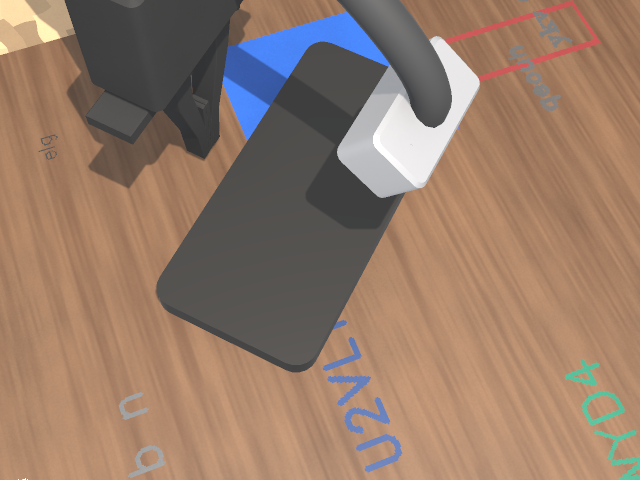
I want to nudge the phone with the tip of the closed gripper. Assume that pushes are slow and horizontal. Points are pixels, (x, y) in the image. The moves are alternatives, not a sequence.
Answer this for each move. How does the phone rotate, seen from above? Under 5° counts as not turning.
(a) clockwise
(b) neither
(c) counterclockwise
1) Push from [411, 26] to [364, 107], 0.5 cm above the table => b
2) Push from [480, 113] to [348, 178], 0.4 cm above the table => c
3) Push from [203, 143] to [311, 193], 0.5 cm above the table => b
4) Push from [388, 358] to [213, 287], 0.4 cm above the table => a
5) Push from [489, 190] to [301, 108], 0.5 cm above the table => c
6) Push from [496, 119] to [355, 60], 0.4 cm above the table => c
